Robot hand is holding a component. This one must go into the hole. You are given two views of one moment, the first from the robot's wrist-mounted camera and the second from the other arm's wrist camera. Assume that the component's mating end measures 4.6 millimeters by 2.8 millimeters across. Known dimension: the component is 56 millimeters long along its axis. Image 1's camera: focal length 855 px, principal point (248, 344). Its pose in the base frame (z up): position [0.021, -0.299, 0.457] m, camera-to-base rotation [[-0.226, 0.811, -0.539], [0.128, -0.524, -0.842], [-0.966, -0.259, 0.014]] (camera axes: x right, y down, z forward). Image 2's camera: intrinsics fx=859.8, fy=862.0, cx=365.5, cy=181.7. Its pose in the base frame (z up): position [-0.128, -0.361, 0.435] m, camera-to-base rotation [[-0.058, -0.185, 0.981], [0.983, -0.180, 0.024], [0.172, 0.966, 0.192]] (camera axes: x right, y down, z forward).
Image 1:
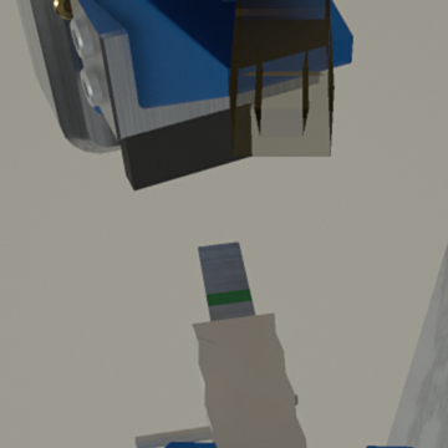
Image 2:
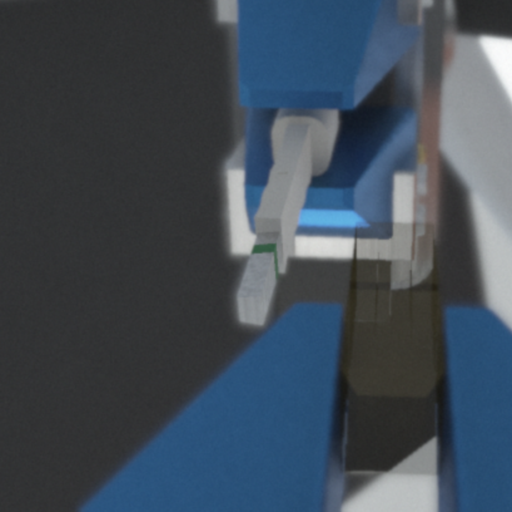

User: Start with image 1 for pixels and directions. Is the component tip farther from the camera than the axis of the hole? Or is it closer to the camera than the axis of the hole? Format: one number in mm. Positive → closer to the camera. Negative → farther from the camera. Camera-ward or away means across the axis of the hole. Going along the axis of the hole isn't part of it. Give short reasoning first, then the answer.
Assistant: Image 1: tip at (218, 253), hole at (281, 123)
Image 2: tip at (249, 310), hole at (394, 265)
Let g be the gap along the axis, d the offset away from image 1's camera, and s the offset to the right in image 1
s ≈ -5.7 mm
In image 1 it looks 13.9 mm out along the axis: 0.59 g + 0.81 d + 0.05 s = 13.9
In image 2 it looks -15.8 mm across the axis (right is positive): -1.0 d - 0.07 s = -15.8
Solving: g = 1.8 mm, d = 16.2 mm
Answer: -16.2

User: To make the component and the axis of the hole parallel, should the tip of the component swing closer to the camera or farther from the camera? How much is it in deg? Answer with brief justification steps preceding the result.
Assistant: If it were straight, the component would be seen about 44° from end-on
It's seen about 41° from end-on
Its rear end leans 44 - 41 = 3° closer to the camera, so its tip points farther from the camera
Answer: Closer, 3°

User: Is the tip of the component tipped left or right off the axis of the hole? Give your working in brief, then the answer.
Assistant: Tip at (218, 253)
20 mm back along its center line: (246, 390)
If it were straight, that would be at (207, 400)
The difference has a component of 39.1 px right
At about 10.55 px/mm, that's 39.1 / 10.55 = 3.7 mm
Its rear end leans asin(3.7 / 20) = 11° that way, so its tip points left
Answer: Left
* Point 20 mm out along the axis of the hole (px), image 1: (279, 271)
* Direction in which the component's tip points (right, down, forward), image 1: [-0.15, -0.72, 0.68]
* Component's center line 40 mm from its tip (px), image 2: (305, 131)
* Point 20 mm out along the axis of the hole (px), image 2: (395, 191)
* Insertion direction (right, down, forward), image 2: [-0.04, 0.37, -0.93]
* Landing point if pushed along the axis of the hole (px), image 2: (247, 318)
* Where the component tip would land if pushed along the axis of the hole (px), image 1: (219, 242)

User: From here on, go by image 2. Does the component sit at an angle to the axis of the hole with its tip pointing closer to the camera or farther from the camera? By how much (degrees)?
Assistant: Farther, 11°
